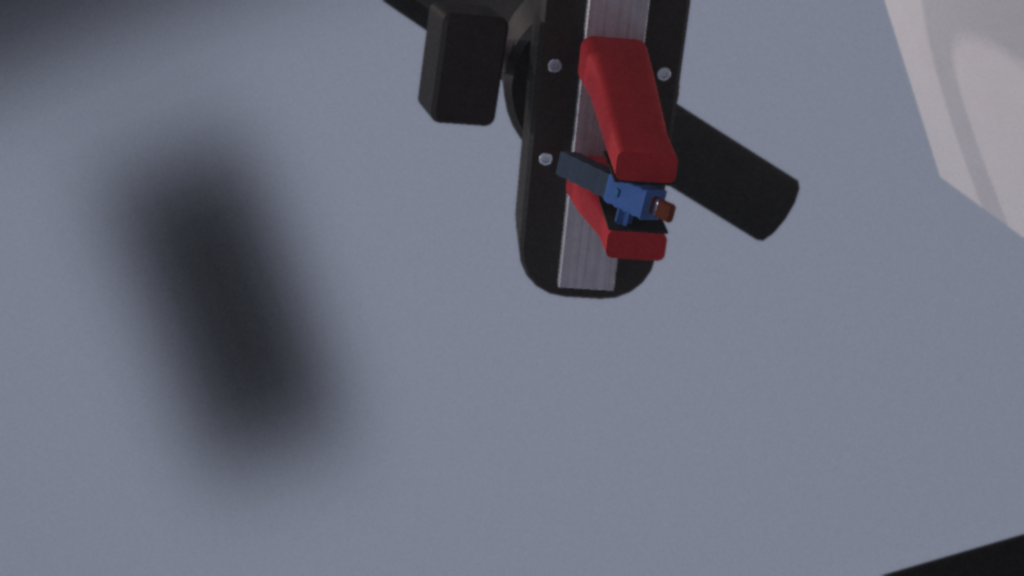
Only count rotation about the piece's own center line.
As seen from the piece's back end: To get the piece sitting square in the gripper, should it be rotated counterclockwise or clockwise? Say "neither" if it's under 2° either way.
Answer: clockwise

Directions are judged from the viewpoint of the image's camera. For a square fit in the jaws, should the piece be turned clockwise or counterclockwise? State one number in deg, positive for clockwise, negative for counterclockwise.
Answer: -8
